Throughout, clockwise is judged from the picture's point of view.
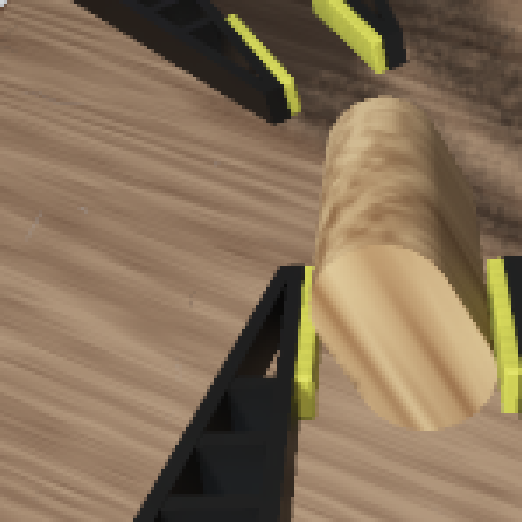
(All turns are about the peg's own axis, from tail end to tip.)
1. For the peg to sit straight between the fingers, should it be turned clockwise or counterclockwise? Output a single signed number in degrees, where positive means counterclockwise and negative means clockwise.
-28

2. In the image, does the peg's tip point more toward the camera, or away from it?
Away
